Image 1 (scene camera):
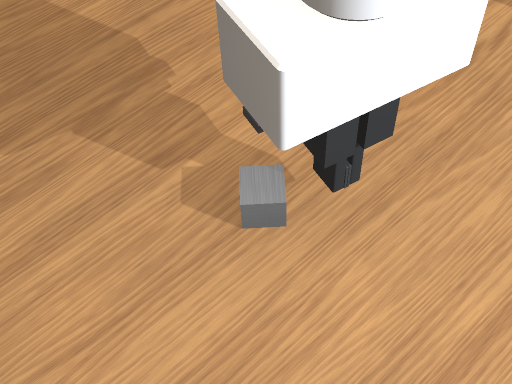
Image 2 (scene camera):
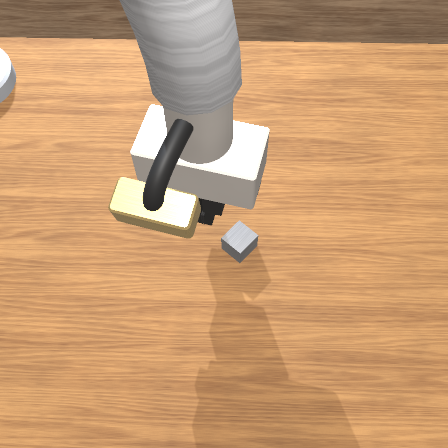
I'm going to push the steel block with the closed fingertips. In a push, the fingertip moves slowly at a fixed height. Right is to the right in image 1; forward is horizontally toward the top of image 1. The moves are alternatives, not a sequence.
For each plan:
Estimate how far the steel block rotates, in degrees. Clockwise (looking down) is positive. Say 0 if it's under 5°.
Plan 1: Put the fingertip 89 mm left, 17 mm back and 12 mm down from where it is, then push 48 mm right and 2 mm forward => -32
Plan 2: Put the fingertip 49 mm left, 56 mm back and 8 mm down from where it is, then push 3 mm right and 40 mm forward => 27
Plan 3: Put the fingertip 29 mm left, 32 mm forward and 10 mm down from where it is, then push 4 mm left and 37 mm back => 49
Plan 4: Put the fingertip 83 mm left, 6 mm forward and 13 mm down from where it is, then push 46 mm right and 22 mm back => -28
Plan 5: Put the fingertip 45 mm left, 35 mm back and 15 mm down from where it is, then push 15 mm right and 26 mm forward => -28
